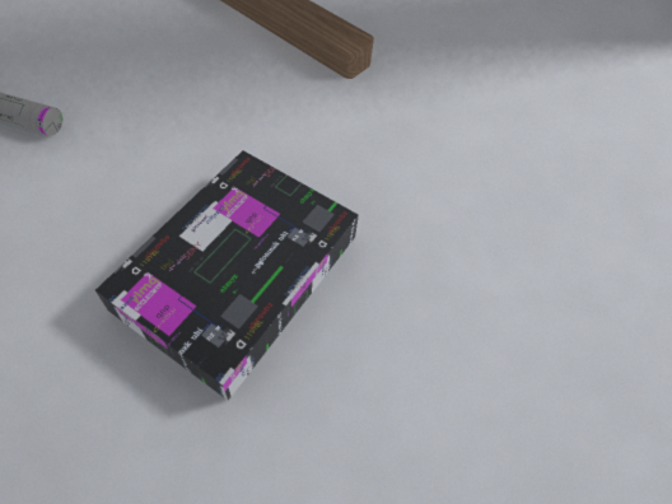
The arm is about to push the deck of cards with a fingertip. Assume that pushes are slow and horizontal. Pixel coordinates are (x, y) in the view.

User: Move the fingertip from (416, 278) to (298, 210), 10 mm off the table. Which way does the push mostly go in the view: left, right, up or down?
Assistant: left

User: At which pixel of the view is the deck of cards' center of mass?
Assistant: (236, 261)

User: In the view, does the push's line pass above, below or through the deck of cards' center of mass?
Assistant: Above it

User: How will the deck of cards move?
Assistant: It slides, and turns counterclockwise by about 25° (seen from above).
